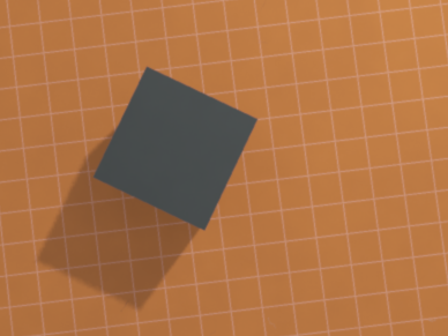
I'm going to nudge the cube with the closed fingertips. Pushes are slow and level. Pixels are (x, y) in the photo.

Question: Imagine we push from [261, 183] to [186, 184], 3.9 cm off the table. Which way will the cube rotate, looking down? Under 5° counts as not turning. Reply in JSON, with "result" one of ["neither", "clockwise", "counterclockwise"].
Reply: {"result": "clockwise"}
